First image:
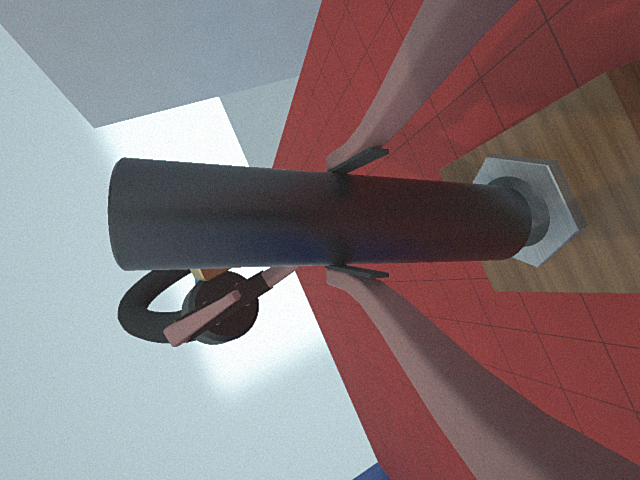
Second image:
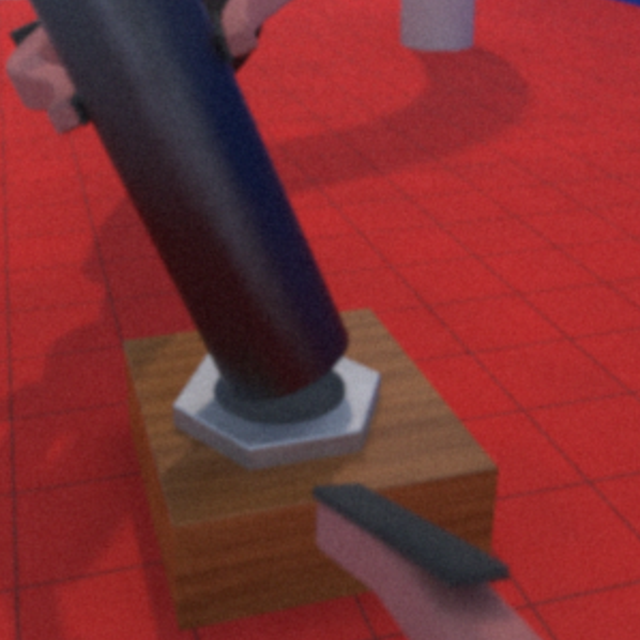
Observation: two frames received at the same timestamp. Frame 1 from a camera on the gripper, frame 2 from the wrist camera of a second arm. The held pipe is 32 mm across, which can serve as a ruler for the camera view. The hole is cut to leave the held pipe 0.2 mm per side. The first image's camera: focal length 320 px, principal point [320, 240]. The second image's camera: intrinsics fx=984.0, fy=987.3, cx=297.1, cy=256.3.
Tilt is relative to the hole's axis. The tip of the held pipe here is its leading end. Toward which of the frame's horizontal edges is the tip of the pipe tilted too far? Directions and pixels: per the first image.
Toward the bottom edge
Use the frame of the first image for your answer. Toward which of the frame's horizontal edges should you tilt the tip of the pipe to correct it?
Toward the top edge
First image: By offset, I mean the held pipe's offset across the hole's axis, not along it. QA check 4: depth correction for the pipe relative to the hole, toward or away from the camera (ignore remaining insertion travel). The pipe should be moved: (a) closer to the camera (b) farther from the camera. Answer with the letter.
a
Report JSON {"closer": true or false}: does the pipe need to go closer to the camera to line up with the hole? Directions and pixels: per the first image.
{"closer": true}
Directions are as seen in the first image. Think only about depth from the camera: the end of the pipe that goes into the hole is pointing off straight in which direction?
Away from the camera
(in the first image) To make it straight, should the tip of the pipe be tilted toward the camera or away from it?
The tip should be tilted 9.0° toward the camera.
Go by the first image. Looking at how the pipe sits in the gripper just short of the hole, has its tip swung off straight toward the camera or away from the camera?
Its tip has swung 9.0° away from the camera.
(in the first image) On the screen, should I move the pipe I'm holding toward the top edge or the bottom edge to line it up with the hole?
top
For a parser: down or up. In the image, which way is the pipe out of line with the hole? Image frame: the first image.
down
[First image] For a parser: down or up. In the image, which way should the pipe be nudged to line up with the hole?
up
